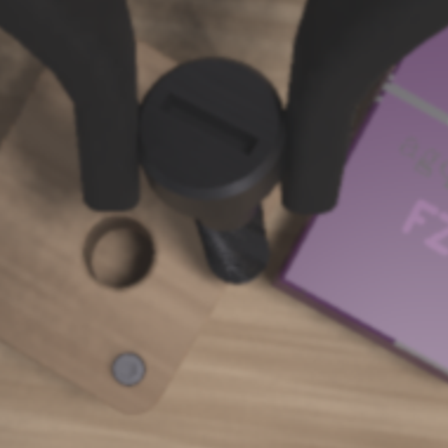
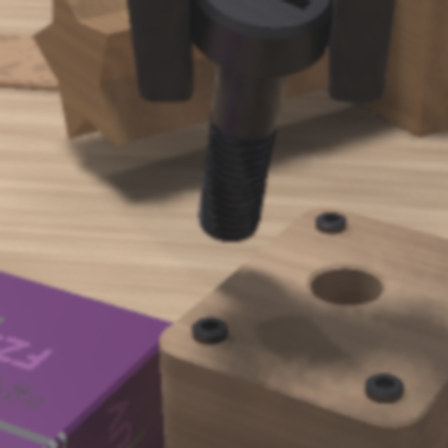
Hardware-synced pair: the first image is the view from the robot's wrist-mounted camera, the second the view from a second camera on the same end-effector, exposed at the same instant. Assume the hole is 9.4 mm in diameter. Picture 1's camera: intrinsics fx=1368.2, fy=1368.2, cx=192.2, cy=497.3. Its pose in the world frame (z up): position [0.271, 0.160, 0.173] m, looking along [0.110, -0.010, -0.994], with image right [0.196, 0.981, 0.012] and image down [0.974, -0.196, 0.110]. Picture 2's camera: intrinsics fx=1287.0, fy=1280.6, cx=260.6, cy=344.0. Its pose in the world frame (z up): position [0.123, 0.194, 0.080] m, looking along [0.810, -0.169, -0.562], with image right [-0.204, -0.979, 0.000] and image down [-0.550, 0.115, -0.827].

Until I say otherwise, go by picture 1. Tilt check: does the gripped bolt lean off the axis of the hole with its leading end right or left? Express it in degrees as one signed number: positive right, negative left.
+7

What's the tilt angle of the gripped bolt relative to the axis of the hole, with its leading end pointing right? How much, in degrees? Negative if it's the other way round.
+7

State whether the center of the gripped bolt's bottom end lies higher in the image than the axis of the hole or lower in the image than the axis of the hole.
Lower

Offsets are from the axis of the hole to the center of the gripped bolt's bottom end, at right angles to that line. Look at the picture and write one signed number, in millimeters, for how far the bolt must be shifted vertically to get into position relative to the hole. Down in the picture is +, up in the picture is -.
-1 mm

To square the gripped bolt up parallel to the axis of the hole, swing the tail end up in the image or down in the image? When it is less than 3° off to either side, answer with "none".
Down

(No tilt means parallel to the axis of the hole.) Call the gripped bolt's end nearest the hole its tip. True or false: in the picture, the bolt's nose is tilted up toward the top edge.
False

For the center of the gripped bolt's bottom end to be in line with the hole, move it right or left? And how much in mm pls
Left, 15 mm

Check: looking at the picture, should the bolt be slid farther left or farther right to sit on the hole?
Farther left
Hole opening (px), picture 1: (118, 251)
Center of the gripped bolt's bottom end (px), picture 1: (238, 255)
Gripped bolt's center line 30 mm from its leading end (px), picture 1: (214, 148)
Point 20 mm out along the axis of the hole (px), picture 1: (111, 239)
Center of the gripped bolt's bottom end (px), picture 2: (228, 221)
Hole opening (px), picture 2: (346, 283)
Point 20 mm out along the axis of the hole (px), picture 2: (353, 141)
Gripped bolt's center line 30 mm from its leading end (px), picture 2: (258, 28)
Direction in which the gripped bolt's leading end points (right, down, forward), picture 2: [-0.13, 0.62, 0.78]
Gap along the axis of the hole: 9 mm
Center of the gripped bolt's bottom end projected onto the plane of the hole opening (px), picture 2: (229, 280)
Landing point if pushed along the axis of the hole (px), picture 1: (235, 260)
